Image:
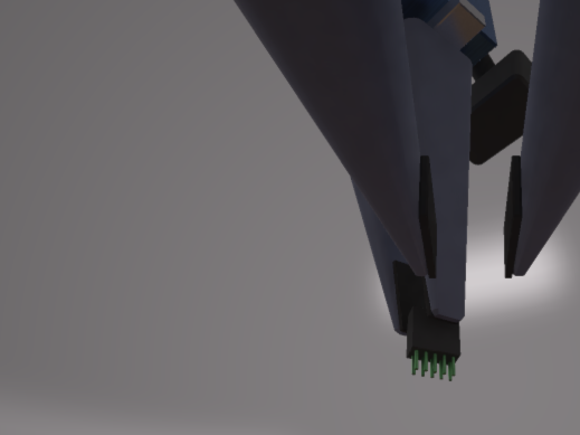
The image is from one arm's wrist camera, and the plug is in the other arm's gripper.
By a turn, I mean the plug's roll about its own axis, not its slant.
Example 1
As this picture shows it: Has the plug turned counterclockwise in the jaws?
Yes
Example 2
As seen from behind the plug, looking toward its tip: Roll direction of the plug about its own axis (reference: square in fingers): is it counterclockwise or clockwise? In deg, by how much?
Clockwise, 26°
